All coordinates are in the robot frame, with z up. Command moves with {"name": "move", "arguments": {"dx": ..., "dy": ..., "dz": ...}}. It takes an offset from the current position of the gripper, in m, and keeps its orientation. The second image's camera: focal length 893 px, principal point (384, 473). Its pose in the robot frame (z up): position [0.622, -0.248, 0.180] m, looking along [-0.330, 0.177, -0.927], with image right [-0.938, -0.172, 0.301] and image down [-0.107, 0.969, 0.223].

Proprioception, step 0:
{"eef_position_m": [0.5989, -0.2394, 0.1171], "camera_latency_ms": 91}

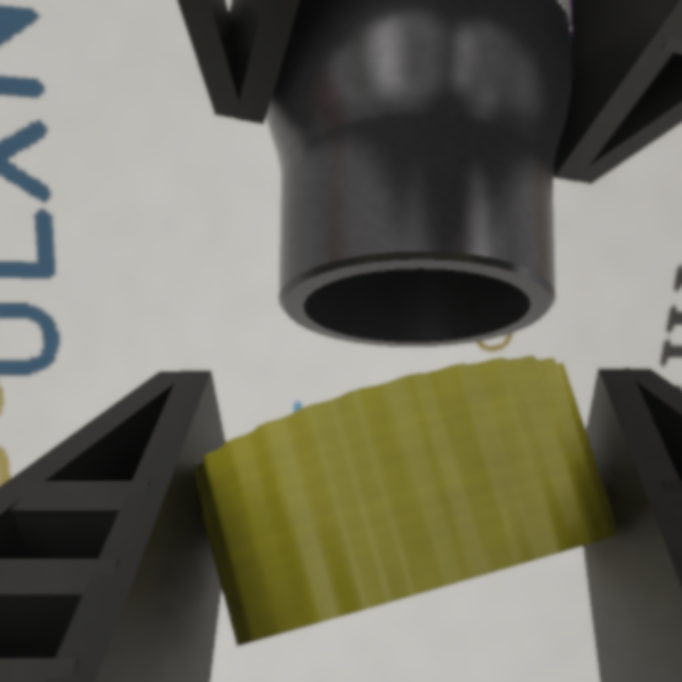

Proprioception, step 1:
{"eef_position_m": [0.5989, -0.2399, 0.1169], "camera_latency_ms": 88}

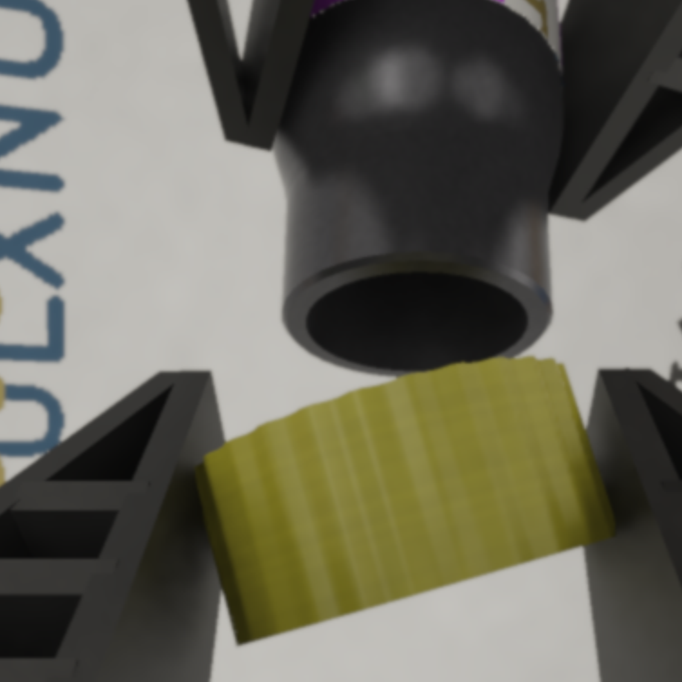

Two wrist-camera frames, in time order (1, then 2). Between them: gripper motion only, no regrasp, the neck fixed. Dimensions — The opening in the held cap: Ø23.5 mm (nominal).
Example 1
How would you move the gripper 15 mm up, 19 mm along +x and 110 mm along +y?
{"name": "move", "arguments": {"dx": 0.0190, "dy": 0.1100, "dz": 0.0150}}

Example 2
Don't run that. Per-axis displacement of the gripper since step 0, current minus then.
[0.0000, -0.0005, -0.0002]

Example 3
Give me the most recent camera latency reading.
88 ms
